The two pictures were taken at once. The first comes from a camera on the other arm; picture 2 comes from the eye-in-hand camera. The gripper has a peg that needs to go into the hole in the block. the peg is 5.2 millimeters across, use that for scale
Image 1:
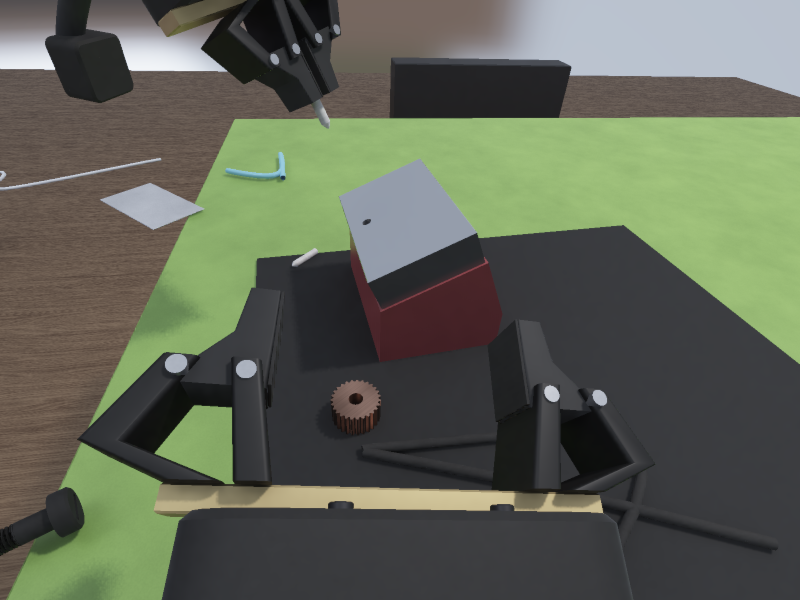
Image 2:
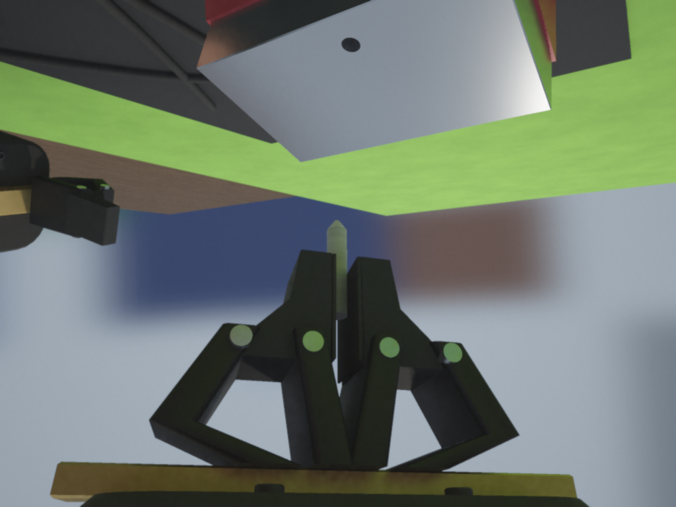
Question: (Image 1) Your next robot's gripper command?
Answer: Swing the peg's tail end 11 deg closer to the camera, pivoting on its leading end. Move the peg 3.6 mm left and 3.4 mm closer to the camera. Then guide it straight in.
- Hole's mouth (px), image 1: [366, 222]
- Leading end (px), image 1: [328, 128]
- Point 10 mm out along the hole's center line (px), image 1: [360, 209]
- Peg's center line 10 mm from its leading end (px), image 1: [319, 110]
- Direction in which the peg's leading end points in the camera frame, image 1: [0.40, 0.77, 0.51]
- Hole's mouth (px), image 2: [350, 44]
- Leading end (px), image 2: [336, 221]
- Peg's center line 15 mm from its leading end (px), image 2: [336, 270]
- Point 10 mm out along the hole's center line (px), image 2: [346, 69]
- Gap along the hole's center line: 60.7 mm
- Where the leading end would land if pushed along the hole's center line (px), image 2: [365, 49]
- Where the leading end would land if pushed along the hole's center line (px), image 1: [370, 217]
